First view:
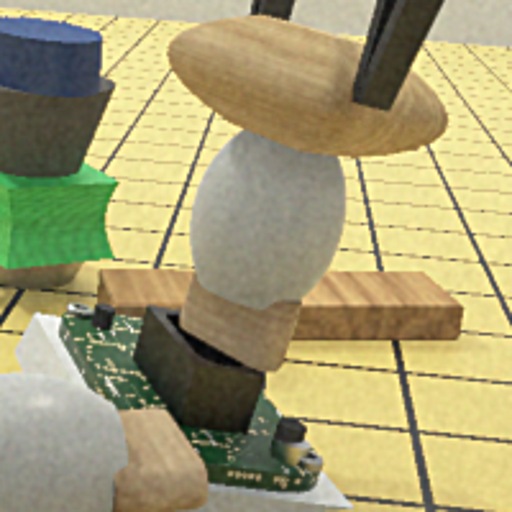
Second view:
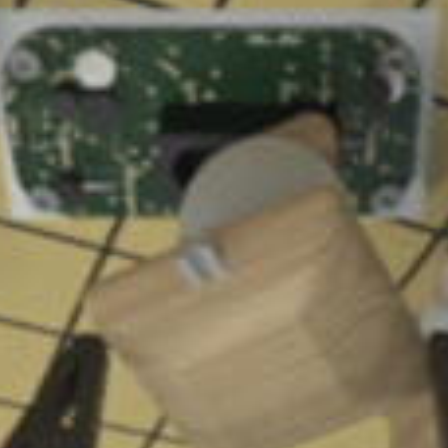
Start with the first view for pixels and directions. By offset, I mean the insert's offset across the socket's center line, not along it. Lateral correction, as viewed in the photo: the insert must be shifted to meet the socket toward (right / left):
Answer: Left

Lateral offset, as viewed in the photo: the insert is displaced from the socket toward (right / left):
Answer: Right

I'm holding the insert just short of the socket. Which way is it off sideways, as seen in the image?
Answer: Right.

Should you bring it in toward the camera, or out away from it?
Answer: Out away from it

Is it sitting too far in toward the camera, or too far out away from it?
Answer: Too far in toward the camera
